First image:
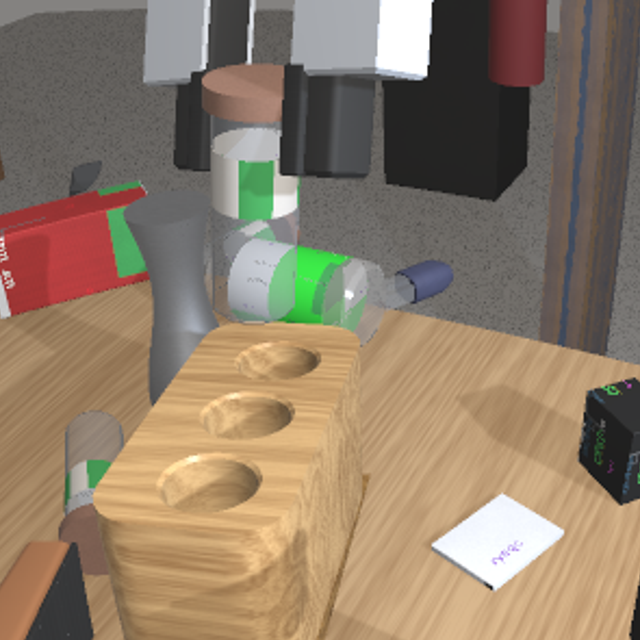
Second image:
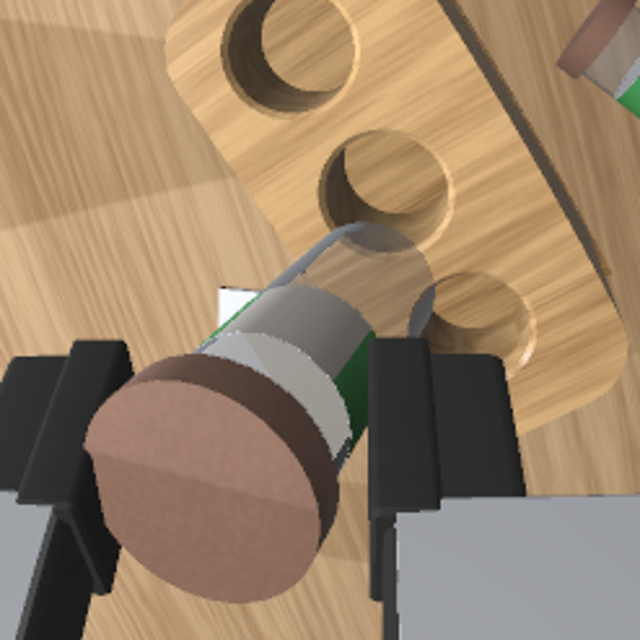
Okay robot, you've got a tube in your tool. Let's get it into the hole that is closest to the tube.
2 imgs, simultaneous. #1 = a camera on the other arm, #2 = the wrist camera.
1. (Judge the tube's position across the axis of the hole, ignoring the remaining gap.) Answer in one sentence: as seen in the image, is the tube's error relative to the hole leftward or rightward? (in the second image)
Its error is rightward.
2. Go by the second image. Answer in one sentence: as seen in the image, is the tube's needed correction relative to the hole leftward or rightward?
Its needed correction is leftward.
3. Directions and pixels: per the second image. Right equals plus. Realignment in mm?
-2.2 mm
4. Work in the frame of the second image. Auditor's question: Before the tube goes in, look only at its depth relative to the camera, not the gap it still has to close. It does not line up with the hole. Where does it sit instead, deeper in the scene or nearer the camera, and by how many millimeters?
Deeper in the scene, 4.9 mm
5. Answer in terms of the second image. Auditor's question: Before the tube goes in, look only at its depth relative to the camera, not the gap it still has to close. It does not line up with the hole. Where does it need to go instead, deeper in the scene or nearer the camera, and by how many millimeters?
Nearer the camera, 4.9 mm
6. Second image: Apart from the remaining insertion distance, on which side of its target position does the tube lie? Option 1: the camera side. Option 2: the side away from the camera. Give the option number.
2
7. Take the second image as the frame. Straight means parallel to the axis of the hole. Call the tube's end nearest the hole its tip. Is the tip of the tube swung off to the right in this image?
Yes.
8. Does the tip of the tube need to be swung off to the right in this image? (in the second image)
No.
